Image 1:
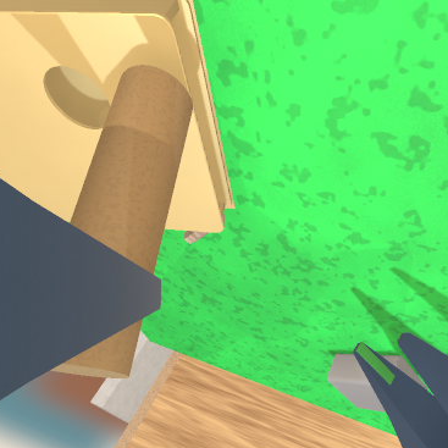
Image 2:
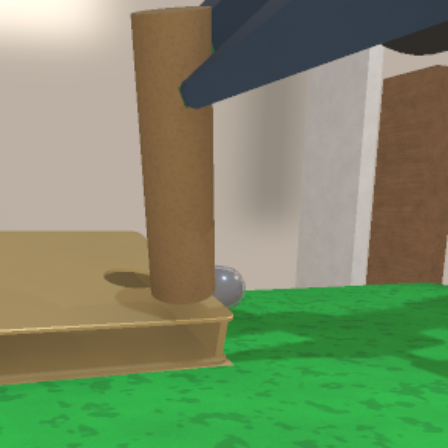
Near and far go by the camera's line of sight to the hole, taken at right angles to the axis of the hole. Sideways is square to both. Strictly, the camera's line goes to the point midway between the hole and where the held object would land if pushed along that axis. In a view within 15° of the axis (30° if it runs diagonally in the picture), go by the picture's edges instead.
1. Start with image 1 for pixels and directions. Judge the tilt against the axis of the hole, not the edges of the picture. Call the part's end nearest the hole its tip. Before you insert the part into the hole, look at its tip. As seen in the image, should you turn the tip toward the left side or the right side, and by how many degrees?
The right side, 10 degrees
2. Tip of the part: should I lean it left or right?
Right.
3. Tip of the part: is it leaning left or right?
Left.
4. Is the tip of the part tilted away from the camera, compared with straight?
No
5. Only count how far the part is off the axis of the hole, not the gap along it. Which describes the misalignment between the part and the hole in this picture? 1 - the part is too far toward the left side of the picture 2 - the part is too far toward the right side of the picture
2
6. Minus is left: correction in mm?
-18.3 mm
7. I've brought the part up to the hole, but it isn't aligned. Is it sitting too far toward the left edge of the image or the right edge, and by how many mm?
The right edge, 18.3 mm
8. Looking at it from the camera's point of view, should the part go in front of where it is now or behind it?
behind
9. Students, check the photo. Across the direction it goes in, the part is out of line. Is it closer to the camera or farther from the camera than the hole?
Closer
